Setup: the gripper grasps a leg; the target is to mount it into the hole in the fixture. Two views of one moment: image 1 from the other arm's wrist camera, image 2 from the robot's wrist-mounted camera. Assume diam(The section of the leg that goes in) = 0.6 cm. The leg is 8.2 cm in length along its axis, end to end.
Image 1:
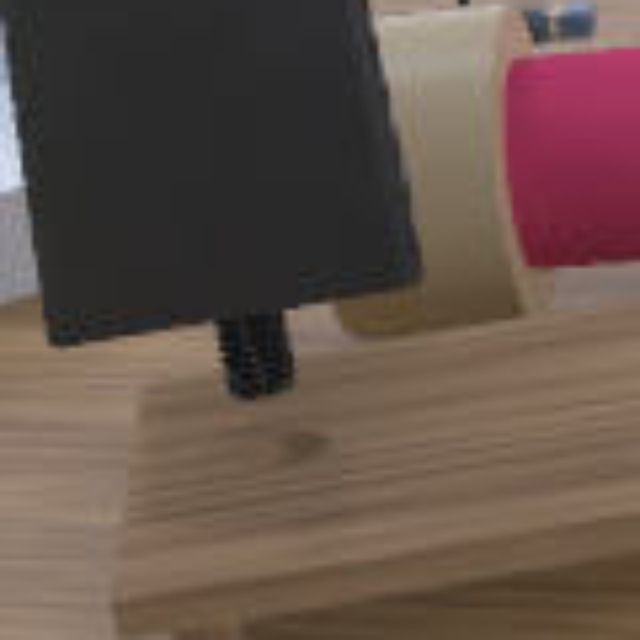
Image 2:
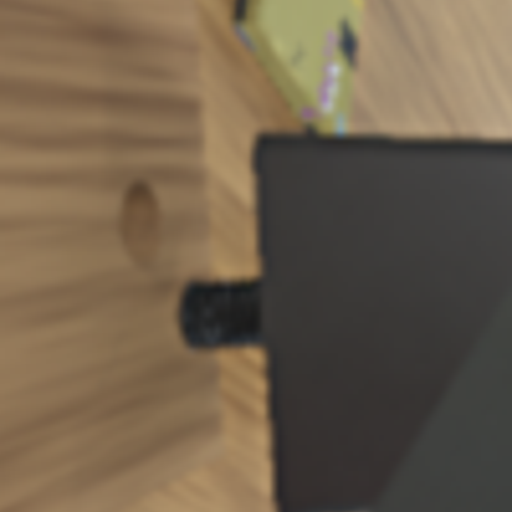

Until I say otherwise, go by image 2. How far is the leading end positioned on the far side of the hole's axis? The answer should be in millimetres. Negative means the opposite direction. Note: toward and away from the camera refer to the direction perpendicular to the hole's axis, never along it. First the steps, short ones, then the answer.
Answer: Image 2: leading end at (192, 315), hole at (141, 224)
Image 1: leading end at (262, 386), hole at (285, 449)
Let g be the gap along the axis, d the offset away from image 2's camera, and s the offset downward in image 2
s ≈ 7.4 mm
In image 2 it looks 3.2 mm out along the axis: 0.91 g + 0.42 d - 0.01 s = 3.2
In image 1 it looks -0.9 mm across the axis (right is positive): -0.99 d + 0.14 s = -0.9
Solving: g = 2.7 mm, d = 2.0 mm
So: 2.0
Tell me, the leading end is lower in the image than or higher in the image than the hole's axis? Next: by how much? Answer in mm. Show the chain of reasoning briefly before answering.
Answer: Leading end at (192, 315), hole at (141, 224)
Gap along the axis ≈ 2.8 mm
Pushed straight in, it lands at (156, 316)
Its miss has a component of 92.4 px toward the bottom of the picture
Scale that way ≈ 12.56 px/mm
Offset = 92.4 / 12.56 = 7.4 mm
So: lower, 7.4 mm
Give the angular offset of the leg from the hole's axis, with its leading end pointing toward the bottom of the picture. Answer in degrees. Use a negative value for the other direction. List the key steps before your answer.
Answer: Leading end at (192, 315)
20 mm back along its center line: (446, 306)
If it were straight, that would be at (446, 306)
The difference has a component of 0.0 px toward the top of the picture
At about 12.27 px/mm, that's 0.0 / 12.27 = 0.0 mm
Its back end leans asin(0.0 / 20) = 0° that way
So: 0
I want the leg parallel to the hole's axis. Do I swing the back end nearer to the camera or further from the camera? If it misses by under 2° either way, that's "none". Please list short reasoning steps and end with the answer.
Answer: Leading end at (192, 315)
20 mm back along its center line: (446, 306)
If it were straight, that would be at (446, 306)
The difference has a component of 0.0 px nearer to the camera
At about 3.25 px/mm, that's 0.0 / 3.25 = 0.0 mm
Its back end leans asin(0.0 / 20) = 0° that way
So: none
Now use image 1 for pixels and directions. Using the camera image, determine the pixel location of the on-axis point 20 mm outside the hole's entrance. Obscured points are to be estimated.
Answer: (240, 207)
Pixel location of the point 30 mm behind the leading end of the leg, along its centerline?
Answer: (195, 26)
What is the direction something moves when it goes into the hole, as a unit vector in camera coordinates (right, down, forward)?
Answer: [0.12, 0.89, 0.45]
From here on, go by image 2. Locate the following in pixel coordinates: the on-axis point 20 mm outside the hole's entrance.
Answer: (401, 216)
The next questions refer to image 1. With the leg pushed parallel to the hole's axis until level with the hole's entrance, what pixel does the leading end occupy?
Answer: (268, 417)
